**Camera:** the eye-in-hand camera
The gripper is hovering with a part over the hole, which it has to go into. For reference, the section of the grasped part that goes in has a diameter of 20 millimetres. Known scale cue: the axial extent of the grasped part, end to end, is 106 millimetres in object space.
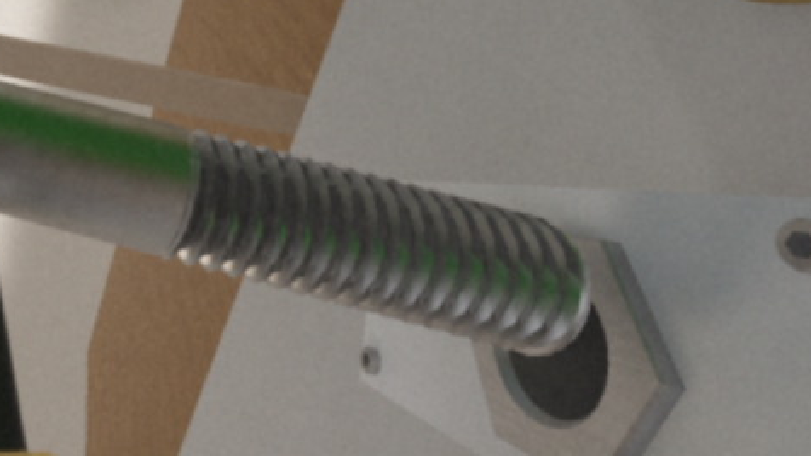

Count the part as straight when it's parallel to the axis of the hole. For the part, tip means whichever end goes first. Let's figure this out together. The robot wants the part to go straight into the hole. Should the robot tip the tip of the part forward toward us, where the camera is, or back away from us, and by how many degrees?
Forward toward us, 6.5 degrees.
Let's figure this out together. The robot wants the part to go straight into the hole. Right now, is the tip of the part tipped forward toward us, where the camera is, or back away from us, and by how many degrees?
Back away from us, 6.5 degrees.
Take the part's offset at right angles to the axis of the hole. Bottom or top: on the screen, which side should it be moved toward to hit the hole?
bottom
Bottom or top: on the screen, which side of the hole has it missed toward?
top
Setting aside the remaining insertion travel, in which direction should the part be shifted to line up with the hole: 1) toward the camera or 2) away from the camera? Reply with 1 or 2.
2
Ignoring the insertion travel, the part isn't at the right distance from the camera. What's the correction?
Move it farther from the camera.
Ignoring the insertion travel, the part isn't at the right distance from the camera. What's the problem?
It's too close to the camera.
